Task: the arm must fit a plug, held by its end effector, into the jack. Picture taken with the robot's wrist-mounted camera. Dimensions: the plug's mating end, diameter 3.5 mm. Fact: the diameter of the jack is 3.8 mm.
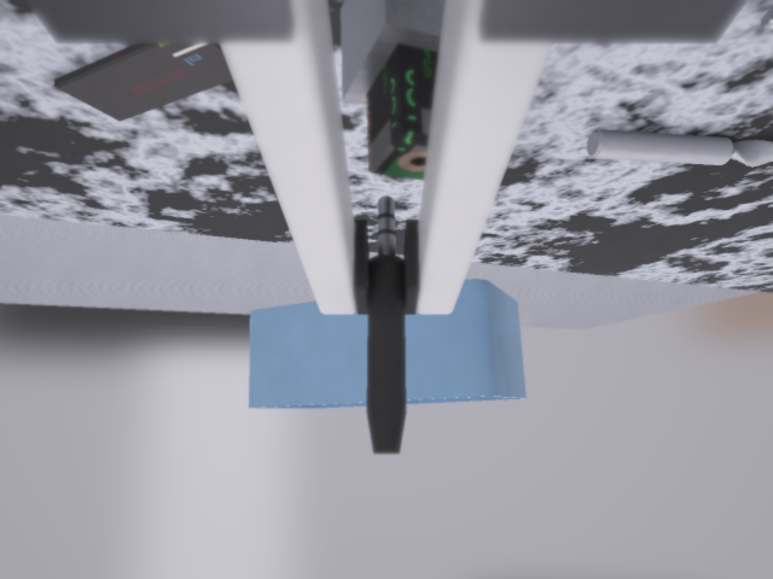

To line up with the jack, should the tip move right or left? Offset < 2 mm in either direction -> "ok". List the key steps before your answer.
Tip at (386, 198), jack at (420, 161)
Gap along the axis ≈ 0.3 mm
Pushed straight in, it lands at (386, 197)
Its miss has a component of 35.3 px left
Scale that way ≈ 5.23 px/mm
Offset = 35.3 / 5.23 = 6.7 mm
Answer: Right

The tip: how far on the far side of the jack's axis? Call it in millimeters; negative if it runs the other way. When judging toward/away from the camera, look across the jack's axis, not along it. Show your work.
Tip at (386, 198), jack at (420, 161)
Gap along the axis ≈ 0.3 mm
Pushed straight in, it lands at (386, 197)
Its miss has a component of 33.8 px away from the camera
Scale that way ≈ 2.16 px/mm
Offset = 33.8 / 2.16 = 15.6 mm
Answer: 15.6

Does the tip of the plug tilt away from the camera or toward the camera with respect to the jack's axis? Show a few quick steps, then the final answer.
If it were straight, the plug would be seen about 68° from end-on
It's seen about 61° from end-on
Its back end leans 68 - 61 = 7° toward the camera, so its tip points away from the camera
Answer: Away

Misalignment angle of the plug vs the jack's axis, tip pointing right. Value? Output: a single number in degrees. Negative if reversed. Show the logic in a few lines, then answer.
Tip at (386, 198)
50 mm back along its center line: (386, 451)
If it were straight, that would be at (395, 451)
The difference has a component of 8.0 px left
At about 5.55 px/mm, that's 8.0 / 5.55 = 1.4 mm
Its back end leans asin(1.4 / 50) = 2° that way, so its tip points right
Answer: 2
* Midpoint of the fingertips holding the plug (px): (386, 283)
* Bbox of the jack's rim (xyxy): [409, 156, 431, 166]
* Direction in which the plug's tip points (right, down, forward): [0.00, -0.94, 0.34]
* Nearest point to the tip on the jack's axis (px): (420, 162)
